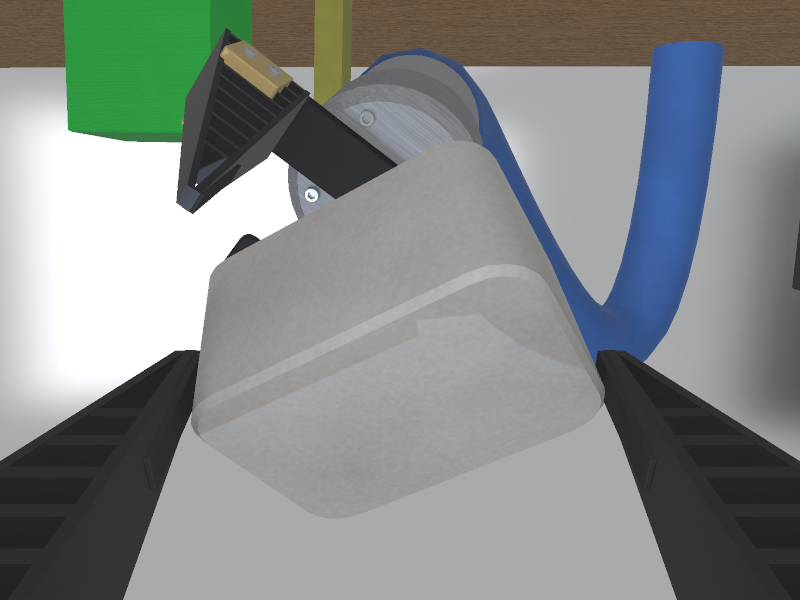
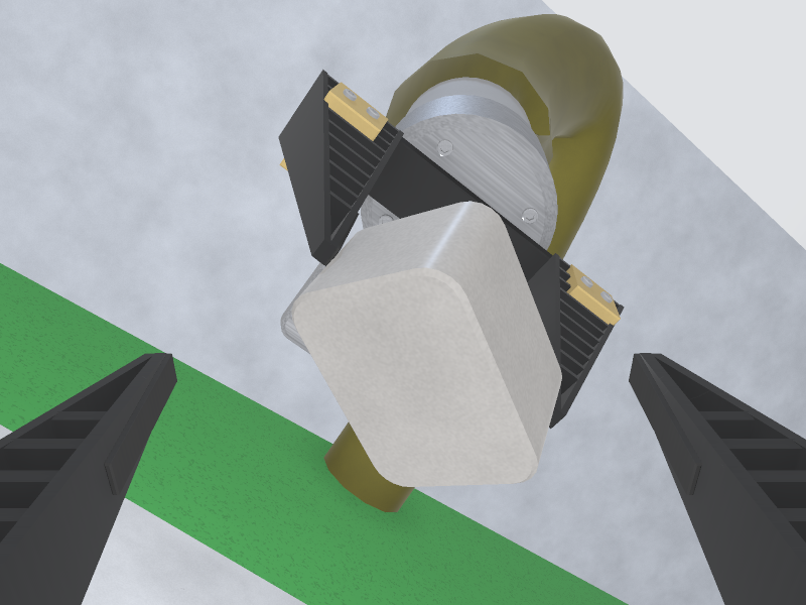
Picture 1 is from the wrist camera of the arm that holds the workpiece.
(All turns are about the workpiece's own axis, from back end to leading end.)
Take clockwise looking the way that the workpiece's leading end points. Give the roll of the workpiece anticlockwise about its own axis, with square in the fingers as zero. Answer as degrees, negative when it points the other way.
29
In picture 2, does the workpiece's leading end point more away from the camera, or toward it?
Toward
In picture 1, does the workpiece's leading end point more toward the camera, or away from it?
Away
